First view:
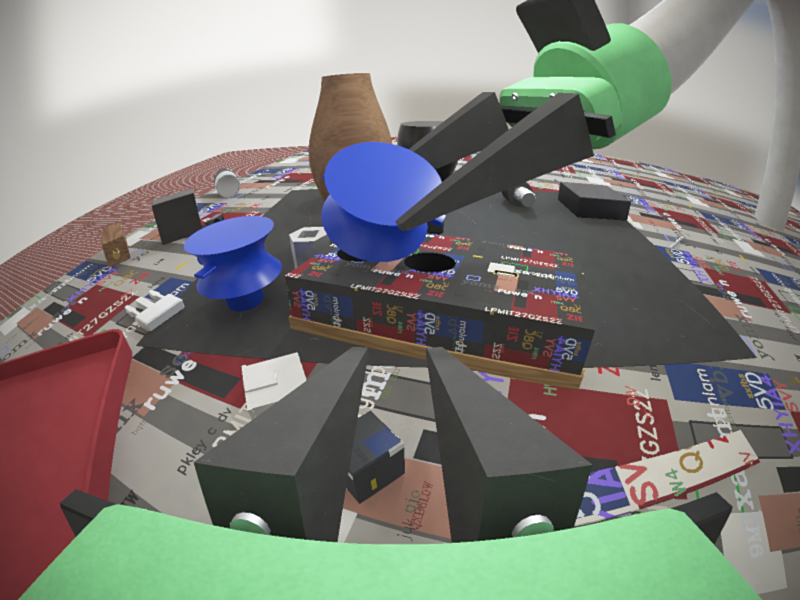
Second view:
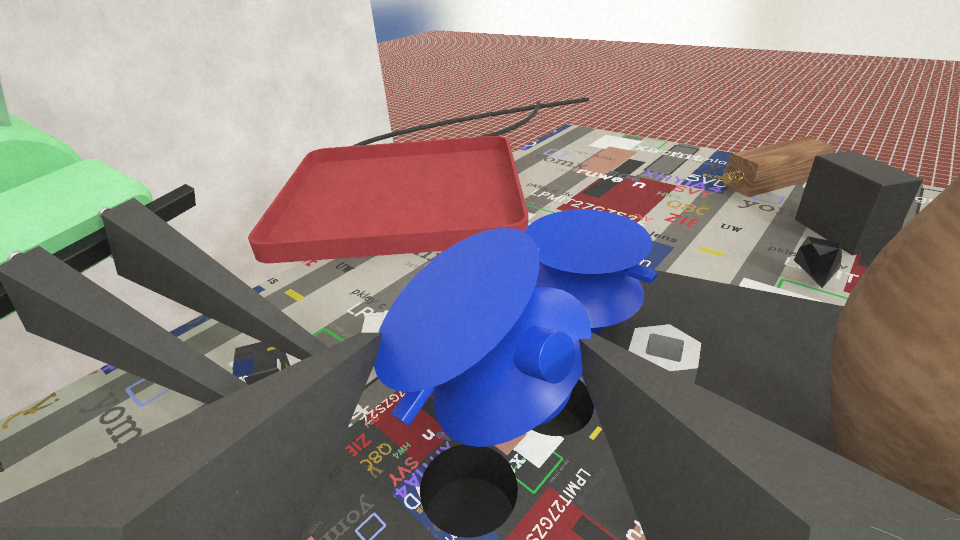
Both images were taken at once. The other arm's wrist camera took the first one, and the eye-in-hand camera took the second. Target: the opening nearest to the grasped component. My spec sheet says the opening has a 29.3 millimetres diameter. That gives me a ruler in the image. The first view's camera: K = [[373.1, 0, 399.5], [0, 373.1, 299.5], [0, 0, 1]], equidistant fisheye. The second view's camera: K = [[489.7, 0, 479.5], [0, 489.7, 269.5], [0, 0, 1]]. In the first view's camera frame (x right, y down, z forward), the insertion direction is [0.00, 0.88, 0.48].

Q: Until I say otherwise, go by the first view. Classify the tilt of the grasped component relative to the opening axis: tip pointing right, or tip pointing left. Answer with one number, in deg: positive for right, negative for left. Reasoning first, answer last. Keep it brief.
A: Tip at [369, 240]
30 mm back along its center line: [378, 205]
If it were straight, that would be at [368, 189]
The difference has a component of 9.0 px right
At about 1.87 px/mm, that's 9.0 / 1.87 = 4.8 mm
Its tail end leans asin(4.8 / 30) = 9° that way, so its tip points left
Answer: -9
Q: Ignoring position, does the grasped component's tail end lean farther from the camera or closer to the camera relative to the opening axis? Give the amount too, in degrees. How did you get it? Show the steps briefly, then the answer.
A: If it were straight, the grasped component would be seen about 71° from end-on
It's seen about 38° from end-on
Its tail end leans 71 - 38 = 33° closer to the camera, so its tip points farther from the camera
Answer: closer, 33 deg
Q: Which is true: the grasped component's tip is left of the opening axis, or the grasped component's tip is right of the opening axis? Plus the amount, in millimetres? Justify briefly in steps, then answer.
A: Tip at [369, 240], opening at [360, 252]
Gap along the axis ≈ 9.0 mm
Pushed straight in, it lands at [370, 254]
Its miss has a component of 9.1 px right
Scale that way ≈ 1.68 px/mm
Offset = 9.1 / 1.68 = 5.4 mm
Answer: right, 5.4 mm
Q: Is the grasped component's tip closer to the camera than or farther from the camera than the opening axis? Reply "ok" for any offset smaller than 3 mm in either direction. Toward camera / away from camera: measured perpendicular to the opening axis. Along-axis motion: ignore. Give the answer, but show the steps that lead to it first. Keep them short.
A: The first view: tip at [369, 240], opening at [360, 252]
The second view: tip at [539, 392], opening at [551, 400]
Let g be the gap along the axis, d the offset away from the first view's camera, and s the offset to the right in the first view
s ≈ 5.4 mm
In the first view it looks 6.9 mm out along the axis: 0.93 g + 0.36 d = 6.9
In the second view it looks -4.3 mm across the axis (right is positive): 1.0 d - 0.05 s = -4.3
Solving: g = 9.0 mm, d = -4.0 mm
Answer: closer
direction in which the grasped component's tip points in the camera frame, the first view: [-0.21, 0.47, 0.86]
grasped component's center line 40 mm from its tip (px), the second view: [469, 321]
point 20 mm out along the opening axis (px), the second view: [557, 360]
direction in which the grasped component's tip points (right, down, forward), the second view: [0.57, 0.65, 0.50]
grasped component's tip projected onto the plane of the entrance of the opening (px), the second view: [537, 409]
